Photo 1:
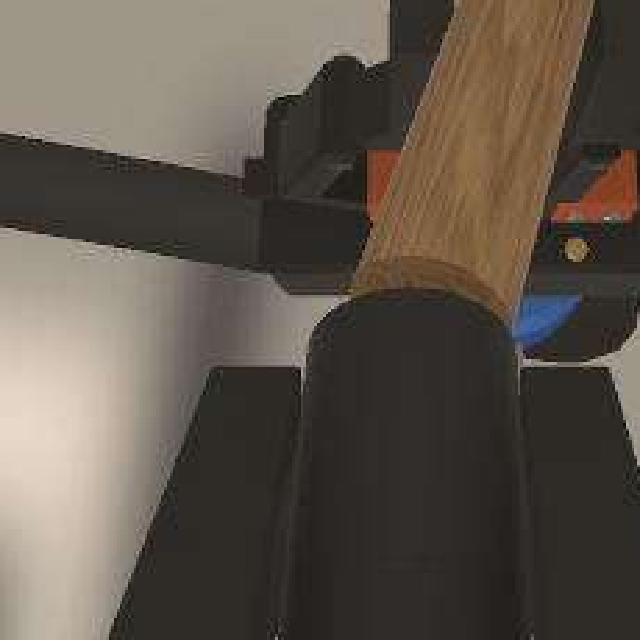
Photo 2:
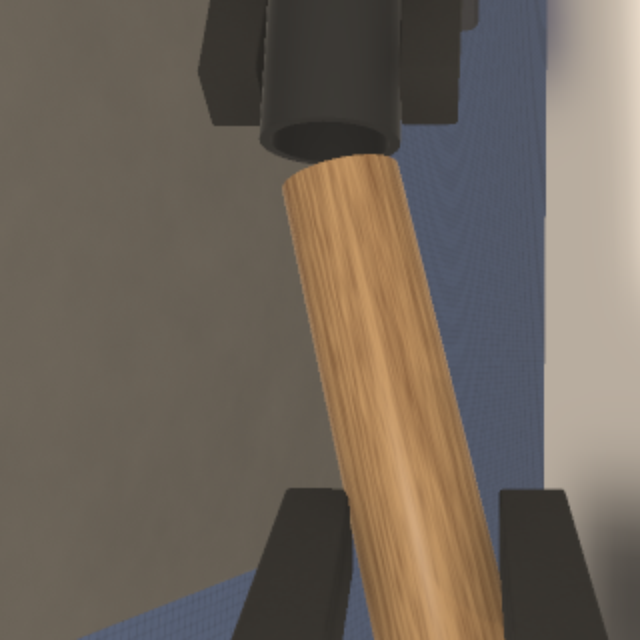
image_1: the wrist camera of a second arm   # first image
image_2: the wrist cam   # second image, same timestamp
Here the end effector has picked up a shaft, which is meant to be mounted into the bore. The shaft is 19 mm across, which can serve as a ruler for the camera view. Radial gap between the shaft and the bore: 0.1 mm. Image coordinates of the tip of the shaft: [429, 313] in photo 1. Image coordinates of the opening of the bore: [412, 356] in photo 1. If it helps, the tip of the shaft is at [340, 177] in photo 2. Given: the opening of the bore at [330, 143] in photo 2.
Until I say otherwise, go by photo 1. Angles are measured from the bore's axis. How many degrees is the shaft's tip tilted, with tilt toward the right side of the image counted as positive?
-14°
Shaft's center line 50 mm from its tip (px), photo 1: [516, 35]
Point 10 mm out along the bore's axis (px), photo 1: [413, 284]
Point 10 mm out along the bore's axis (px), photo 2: [328, 201]
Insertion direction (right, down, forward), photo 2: [0.00, -0.94, 0.33]
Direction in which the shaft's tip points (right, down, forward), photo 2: [-0.24, -0.92, 0.31]
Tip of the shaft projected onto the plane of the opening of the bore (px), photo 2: [341, 142]
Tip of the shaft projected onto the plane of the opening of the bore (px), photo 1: [429, 357]
